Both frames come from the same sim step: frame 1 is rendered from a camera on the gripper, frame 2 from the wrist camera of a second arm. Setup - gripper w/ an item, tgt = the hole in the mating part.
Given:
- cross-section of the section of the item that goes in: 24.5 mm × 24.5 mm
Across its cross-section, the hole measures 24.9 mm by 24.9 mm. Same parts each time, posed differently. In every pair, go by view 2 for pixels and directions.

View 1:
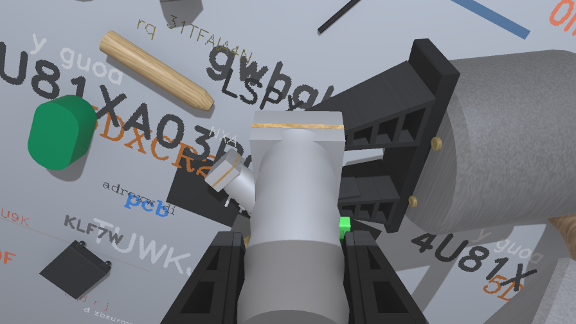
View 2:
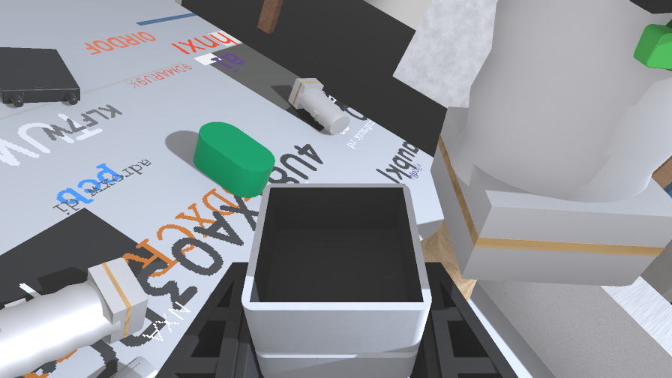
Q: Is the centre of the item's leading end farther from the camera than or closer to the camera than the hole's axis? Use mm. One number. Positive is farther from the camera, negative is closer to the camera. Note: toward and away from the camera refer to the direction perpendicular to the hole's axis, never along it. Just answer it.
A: 10.0
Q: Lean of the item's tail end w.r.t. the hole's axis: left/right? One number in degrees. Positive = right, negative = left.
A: 4
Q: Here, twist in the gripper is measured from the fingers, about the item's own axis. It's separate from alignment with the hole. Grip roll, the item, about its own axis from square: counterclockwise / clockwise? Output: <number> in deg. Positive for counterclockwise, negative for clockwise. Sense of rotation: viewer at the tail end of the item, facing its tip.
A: 0
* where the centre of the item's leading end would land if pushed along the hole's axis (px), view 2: (512, 232)

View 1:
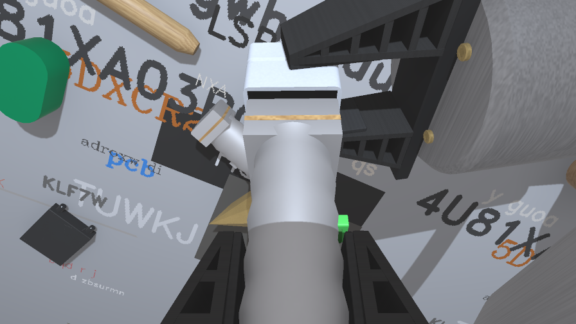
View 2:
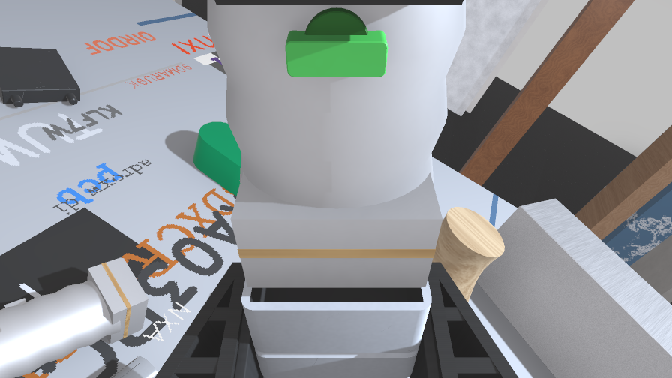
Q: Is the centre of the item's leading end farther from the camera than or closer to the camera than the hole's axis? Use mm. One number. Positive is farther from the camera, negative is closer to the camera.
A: 0.0
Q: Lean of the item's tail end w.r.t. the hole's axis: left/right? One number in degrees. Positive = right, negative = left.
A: 0
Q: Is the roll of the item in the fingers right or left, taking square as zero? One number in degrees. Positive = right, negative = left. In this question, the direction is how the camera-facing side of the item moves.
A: 0
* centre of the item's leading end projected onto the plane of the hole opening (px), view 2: (336, 237)
